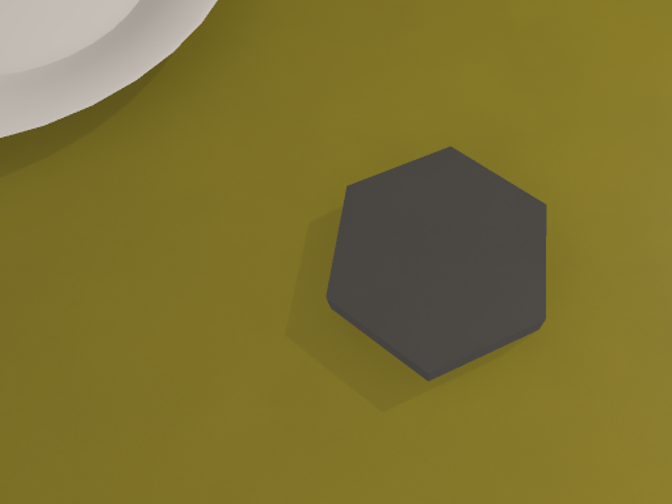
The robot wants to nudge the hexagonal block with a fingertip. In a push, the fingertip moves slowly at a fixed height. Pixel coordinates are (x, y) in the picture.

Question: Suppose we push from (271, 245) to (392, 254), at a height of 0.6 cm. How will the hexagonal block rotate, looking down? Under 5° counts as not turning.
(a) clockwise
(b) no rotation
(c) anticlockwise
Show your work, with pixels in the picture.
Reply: In the picture, it goes mostly right.
The center of mass is at (440, 255).
The push's line passes through the center of mass.
Pushing right, through the center of mass, slides it with almost no turn.
Answer: b
